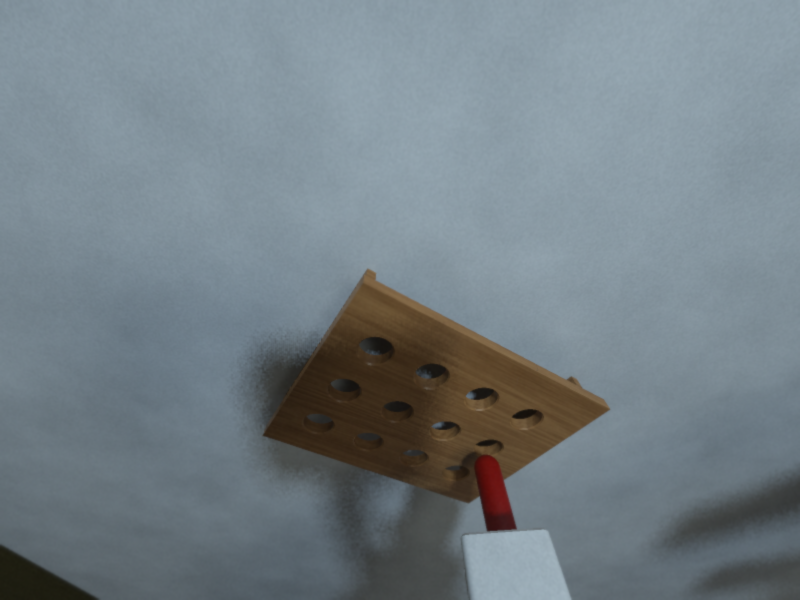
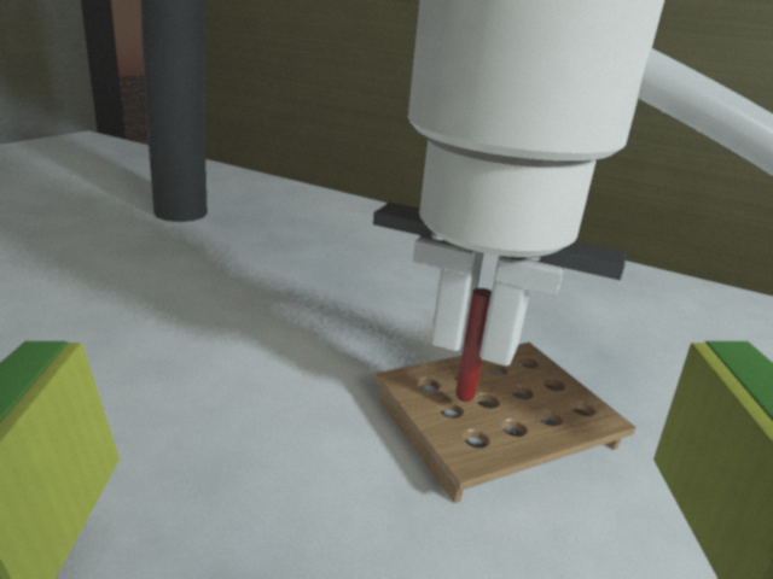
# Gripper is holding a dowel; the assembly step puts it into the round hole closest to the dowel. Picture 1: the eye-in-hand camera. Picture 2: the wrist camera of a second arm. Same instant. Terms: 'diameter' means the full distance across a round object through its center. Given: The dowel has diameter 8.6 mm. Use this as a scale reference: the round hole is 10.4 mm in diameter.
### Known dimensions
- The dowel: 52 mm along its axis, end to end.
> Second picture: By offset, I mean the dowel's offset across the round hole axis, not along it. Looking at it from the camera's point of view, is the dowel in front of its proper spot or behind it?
behind
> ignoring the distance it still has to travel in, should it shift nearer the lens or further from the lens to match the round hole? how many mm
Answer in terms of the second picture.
nearer the lens, 1.8 mm
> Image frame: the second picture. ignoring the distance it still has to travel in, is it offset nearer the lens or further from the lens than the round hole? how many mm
further from the lens, 1.8 mm
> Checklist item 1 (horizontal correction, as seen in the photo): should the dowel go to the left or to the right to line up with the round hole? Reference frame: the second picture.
Left
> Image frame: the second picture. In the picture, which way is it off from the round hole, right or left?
right
